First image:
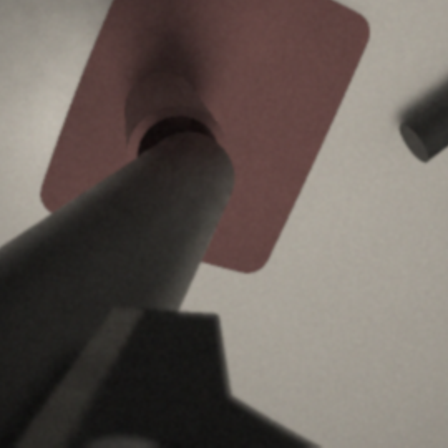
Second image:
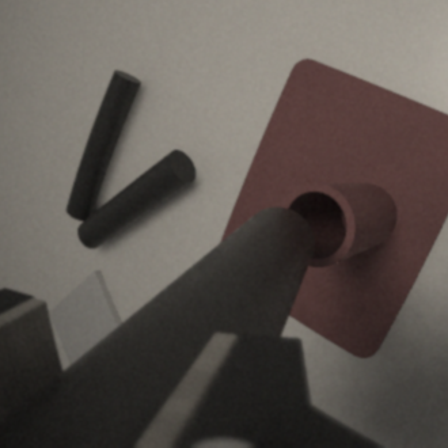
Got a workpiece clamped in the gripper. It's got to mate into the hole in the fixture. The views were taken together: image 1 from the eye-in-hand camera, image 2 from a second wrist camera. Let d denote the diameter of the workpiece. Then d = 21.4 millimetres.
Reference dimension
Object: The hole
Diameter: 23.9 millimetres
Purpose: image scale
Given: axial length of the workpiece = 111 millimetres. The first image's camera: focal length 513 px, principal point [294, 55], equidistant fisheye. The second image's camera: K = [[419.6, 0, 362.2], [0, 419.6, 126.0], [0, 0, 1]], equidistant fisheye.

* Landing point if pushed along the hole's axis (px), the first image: [178, 146]
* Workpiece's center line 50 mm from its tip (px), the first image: [124, 253]
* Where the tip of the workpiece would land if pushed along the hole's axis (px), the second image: [313, 234]
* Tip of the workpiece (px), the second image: [278, 242]
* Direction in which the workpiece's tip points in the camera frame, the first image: [0.00, 0.00, 1.00]
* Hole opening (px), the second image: [314, 225]
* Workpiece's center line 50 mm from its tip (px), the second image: [226, 313]
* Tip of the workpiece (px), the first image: [190, 176]
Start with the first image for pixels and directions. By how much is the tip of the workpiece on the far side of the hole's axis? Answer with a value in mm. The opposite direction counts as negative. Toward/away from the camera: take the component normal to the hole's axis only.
-2.8
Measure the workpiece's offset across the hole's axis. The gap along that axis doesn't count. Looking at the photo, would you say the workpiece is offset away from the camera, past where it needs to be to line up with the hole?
No
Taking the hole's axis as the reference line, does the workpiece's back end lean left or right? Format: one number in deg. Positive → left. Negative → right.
15.8
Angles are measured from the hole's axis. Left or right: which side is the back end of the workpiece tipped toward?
Left
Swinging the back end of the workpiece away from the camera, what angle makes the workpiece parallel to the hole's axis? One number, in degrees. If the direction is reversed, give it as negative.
13.3
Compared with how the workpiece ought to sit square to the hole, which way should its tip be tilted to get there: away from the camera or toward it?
Toward it
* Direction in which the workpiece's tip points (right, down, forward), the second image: [0.00, 0.00, 1.00]
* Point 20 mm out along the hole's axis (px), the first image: [187, 181]
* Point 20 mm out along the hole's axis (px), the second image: [286, 230]
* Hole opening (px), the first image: [178, 156]
